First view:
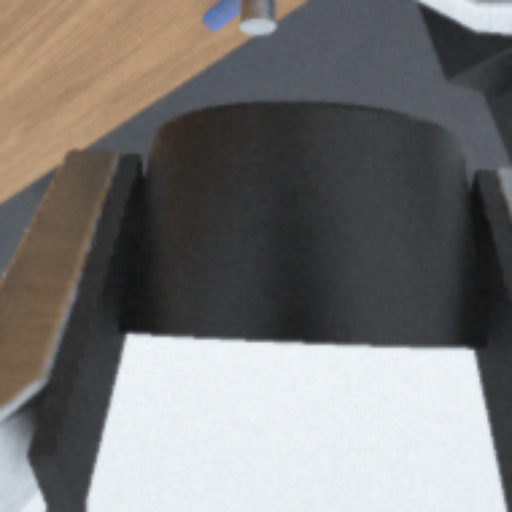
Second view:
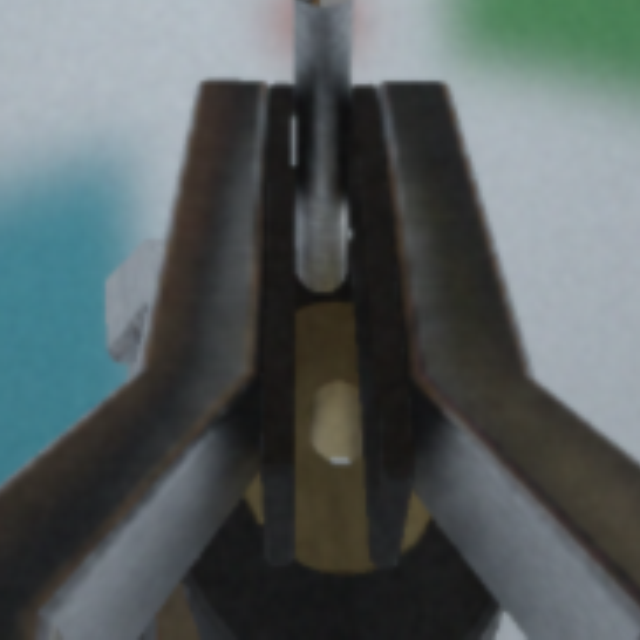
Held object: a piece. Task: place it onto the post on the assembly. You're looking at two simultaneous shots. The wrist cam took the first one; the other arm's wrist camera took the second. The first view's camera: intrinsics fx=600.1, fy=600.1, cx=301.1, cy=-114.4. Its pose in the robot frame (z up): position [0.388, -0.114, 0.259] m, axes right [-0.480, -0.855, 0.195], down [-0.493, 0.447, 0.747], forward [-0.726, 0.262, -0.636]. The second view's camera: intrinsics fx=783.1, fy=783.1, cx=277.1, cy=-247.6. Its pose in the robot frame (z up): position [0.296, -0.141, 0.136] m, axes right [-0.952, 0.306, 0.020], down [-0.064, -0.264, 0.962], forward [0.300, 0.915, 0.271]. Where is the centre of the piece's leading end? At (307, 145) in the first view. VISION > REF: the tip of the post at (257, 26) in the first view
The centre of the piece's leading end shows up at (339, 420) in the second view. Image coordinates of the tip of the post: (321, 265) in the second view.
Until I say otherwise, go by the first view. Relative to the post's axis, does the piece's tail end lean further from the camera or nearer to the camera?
Further
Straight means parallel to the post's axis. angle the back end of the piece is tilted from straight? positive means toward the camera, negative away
-2°
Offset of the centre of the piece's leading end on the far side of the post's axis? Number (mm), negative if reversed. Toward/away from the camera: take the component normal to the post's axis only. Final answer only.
0.4
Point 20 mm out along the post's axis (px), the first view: (256, 167)
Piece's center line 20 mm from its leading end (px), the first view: (302, 328)
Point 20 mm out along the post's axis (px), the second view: (320, 369)
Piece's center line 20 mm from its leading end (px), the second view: (340, 492)
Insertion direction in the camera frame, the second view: [-0.02, -0.91, -0.42]
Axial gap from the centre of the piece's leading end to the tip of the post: 17.4 mm
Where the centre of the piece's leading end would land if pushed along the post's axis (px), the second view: (342, 329)
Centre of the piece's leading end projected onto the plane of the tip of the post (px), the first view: (302, 26)
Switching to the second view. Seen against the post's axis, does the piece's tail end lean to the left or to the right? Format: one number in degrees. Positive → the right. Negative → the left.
1
